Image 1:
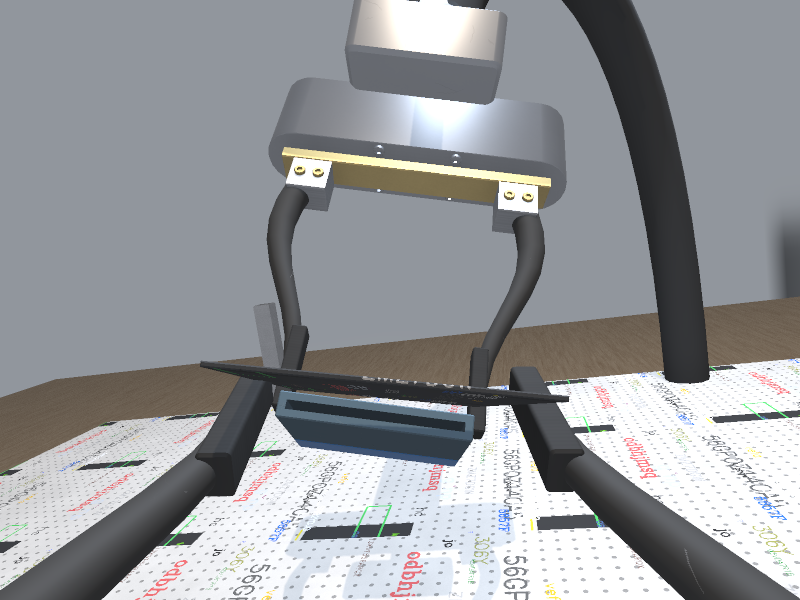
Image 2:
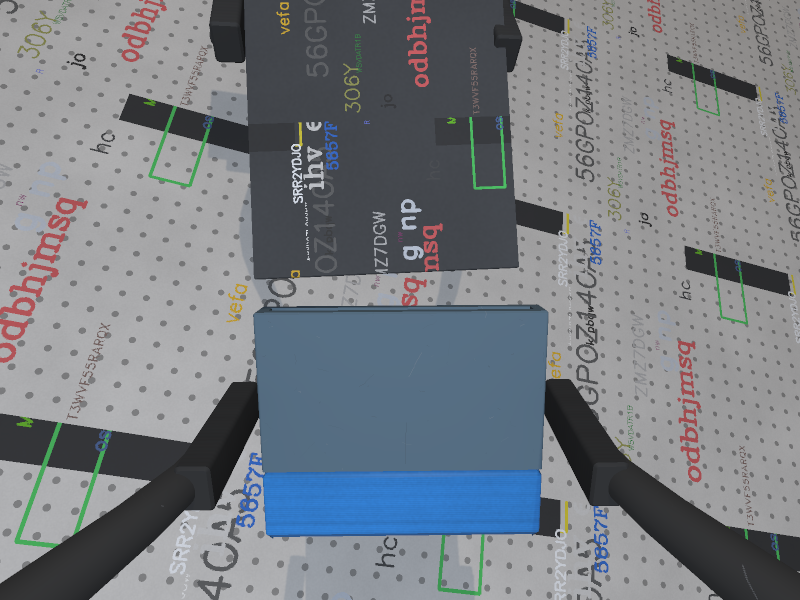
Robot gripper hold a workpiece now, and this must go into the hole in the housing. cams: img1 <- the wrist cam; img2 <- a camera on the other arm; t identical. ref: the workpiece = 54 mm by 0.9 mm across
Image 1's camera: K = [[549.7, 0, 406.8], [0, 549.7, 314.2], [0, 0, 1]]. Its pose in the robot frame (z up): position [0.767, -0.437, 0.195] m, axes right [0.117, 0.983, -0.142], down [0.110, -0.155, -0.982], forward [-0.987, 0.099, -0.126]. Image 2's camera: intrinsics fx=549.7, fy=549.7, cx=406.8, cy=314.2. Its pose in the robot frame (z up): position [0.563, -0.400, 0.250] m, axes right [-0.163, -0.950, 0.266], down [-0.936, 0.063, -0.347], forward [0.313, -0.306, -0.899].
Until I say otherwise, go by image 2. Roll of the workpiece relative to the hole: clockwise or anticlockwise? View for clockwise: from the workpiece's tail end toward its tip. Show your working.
Across its tip, its midline runs from (261, 279) to (511, 268)
Matched to the hole, that would run from (262, 279) to (512, 267)
So it's rolled about 2° anticlockwise
Final answer: anticlockwise
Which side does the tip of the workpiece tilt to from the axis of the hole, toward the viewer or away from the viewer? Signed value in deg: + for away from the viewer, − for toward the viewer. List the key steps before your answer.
If it were straight, the workpiece would be seen about 83° from end-on
It's seen about 97° from end-on
Its tail end leans 97 - 83 = 14° away from the viewer, so its tip points toward the viewer
Final answer: -14
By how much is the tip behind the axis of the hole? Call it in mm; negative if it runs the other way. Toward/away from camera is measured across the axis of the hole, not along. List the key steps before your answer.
Image 2: tip at (387, 273), hole at (401, 308)
Image 1: tip at (385, 396), hole at (375, 415)
Let g be the gap along the axis, d the offset away from image 2's camera, and s the offset to the right in image 2
s ≈ -2.7 mm
In image 2 it looks 7.2 mm out along the axis: 0.98 g + 0.18 d = 7.2
In image 1 it looks 5.1 mm out along the axis: 0.23 g - 0.94 d + 0.23 s = 5.1
Solving: g = 8.1 mm, d = -4.1 mm
Final answer: -4.1
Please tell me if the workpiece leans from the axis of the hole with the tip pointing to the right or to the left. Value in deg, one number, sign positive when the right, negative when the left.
2
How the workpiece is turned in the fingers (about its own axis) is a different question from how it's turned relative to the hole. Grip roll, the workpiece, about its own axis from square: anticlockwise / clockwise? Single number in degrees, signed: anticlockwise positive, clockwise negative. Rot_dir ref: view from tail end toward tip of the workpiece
-6
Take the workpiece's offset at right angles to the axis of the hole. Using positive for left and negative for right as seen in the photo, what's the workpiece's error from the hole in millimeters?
+2.7 mm
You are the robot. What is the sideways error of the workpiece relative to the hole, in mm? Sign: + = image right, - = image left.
-2.7 mm
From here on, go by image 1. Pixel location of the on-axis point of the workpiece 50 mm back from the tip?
(385, 390)
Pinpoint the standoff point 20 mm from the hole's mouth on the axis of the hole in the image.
(373, 398)
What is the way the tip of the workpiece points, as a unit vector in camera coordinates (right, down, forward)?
[-0.04, 0.17, 0.98]
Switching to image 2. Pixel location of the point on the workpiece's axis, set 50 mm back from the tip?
(376, 35)
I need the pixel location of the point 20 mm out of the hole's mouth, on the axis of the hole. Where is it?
(400, 213)
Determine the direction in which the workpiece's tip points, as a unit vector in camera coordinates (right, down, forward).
[0.05, 1.00, -0.05]
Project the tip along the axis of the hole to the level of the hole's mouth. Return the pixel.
(388, 312)
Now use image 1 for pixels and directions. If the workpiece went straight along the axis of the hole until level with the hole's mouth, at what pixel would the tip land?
(385, 403)
